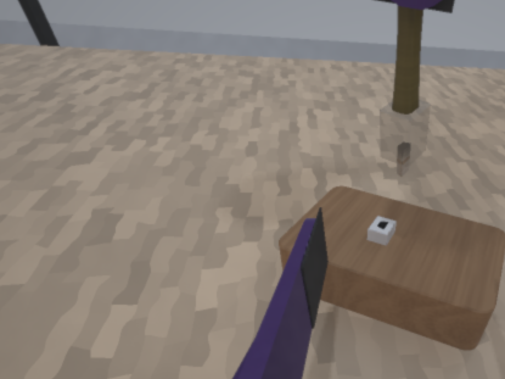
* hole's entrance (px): [382, 224]
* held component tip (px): [402, 172]
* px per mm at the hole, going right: 2.2
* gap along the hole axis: 27 mm
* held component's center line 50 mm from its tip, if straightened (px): [422, 18]
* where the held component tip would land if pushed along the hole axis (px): [394, 227]
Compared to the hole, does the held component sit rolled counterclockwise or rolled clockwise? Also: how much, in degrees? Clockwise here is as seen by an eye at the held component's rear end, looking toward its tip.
Unclear from this view: somewhere between 27° clockwise and 11° counterclockwise. I'd look again from closer, or from another side.
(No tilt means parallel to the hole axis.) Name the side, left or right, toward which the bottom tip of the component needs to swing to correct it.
left
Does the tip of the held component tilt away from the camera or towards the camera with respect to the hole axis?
away
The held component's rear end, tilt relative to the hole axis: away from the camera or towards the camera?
towards
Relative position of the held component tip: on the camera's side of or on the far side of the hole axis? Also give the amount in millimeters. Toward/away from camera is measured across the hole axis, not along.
camera's side, 1 mm
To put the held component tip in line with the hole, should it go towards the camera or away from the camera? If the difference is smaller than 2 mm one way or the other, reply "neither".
neither
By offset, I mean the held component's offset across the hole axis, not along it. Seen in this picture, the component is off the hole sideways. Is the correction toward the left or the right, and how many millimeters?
Toward the left, 6 mm
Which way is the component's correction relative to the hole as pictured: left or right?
Left
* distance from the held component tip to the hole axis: 6 mm
